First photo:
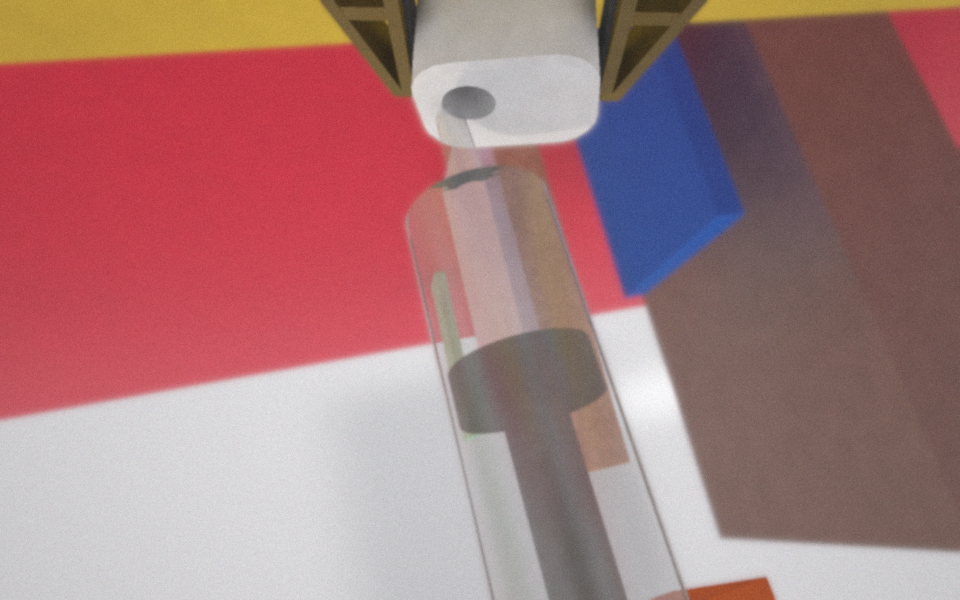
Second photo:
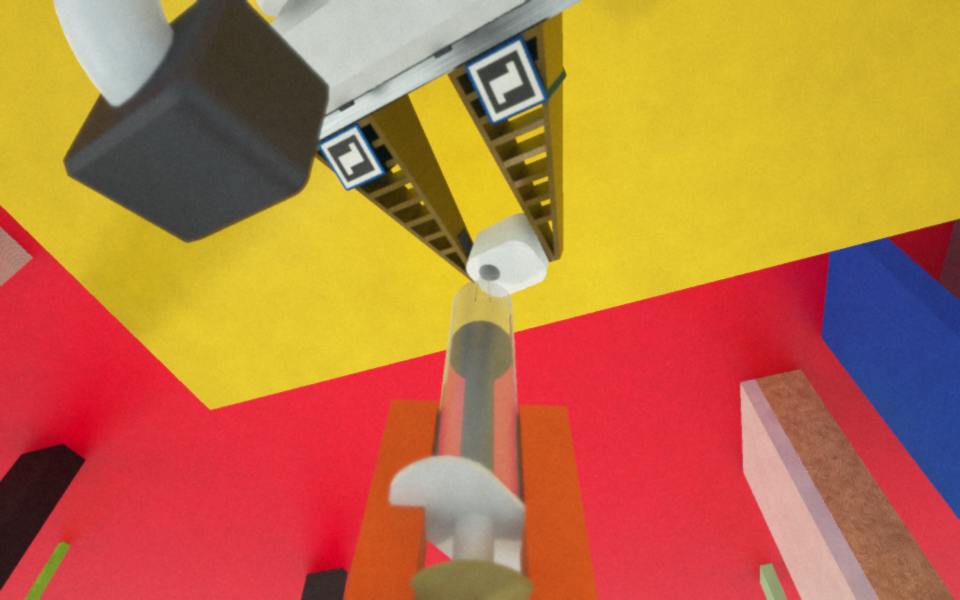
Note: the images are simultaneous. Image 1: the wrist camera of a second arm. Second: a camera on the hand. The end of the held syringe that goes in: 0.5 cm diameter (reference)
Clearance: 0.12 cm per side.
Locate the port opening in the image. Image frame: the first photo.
[468, 103]
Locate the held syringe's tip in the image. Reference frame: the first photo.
[449, 117]
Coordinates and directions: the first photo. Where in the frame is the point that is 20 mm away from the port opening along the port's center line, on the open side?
[465, 238]
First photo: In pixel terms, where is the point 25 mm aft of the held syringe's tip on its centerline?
[494, 275]
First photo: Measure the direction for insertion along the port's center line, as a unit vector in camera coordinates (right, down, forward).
[0.02, -0.95, 0.31]
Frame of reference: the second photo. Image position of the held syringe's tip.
[483, 280]
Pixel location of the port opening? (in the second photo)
[489, 272]
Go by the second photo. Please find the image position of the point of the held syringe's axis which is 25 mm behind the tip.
[481, 322]
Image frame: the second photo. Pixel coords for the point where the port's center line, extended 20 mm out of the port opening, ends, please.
[477, 315]
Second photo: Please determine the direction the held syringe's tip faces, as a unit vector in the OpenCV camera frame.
[0.03, -0.54, 0.84]
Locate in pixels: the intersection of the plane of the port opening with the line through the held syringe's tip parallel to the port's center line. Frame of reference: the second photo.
[484, 277]
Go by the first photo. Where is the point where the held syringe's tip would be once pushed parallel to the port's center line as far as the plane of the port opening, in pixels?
[450, 108]
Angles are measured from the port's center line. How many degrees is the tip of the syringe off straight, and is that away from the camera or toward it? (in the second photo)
14°, away from the camera
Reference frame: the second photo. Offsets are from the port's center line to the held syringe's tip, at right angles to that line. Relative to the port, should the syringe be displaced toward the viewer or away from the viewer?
Toward the viewer
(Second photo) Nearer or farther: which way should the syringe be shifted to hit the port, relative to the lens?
Nearer
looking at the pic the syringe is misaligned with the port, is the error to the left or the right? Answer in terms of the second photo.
to the left
